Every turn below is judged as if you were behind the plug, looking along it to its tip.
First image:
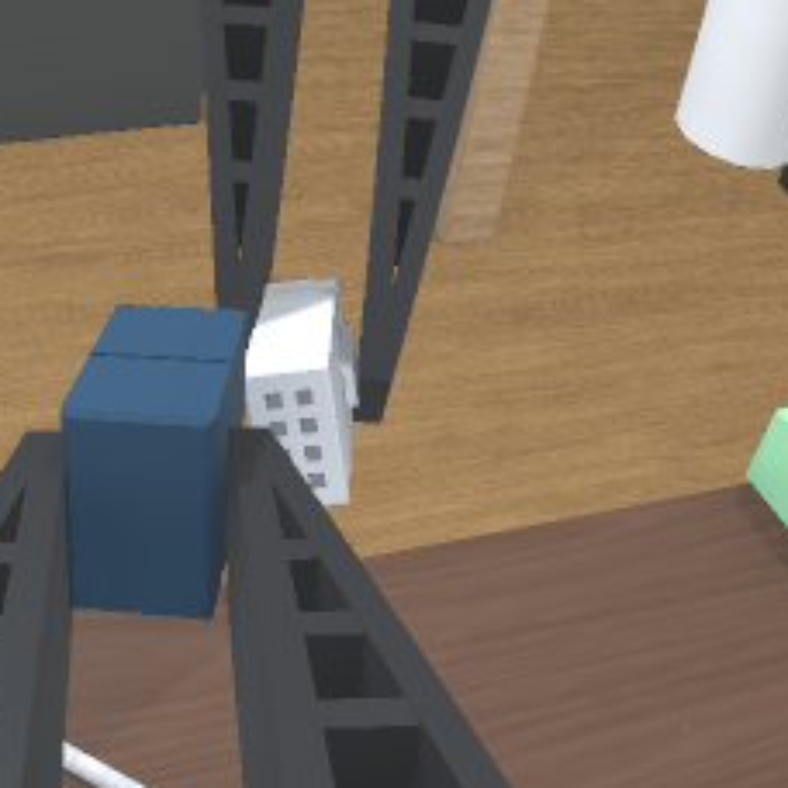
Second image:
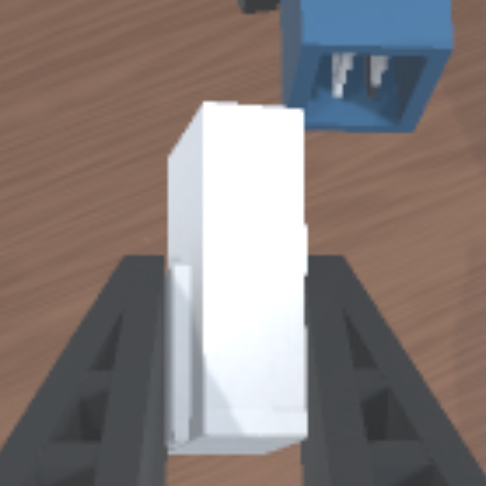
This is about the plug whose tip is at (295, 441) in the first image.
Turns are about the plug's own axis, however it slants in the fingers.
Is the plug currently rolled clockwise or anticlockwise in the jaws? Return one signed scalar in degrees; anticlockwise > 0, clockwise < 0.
-14

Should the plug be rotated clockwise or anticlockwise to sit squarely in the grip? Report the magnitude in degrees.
anticlockwise, 14 degrees
